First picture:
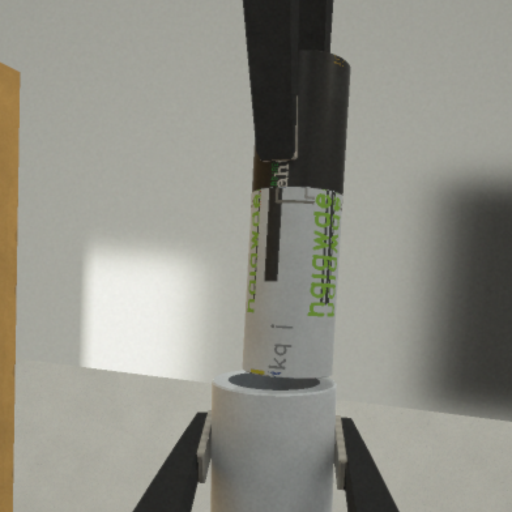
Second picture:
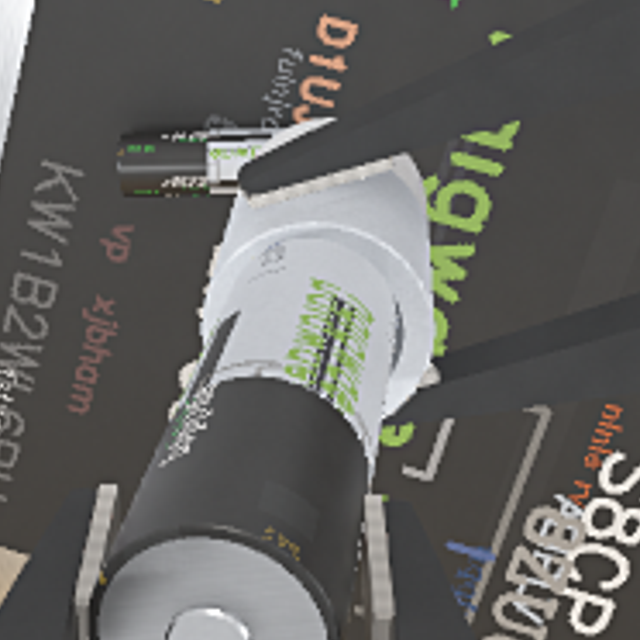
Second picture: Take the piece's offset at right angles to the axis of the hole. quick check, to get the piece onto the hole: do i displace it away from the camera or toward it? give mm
away from the camera, 2.8 mm

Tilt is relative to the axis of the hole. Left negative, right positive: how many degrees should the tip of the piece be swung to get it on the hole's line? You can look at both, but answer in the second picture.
-4°

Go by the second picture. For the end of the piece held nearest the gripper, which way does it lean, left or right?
left

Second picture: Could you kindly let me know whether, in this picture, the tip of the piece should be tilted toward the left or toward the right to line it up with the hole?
The tip should be tilted toward the left.

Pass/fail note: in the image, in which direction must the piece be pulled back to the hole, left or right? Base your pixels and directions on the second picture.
Right
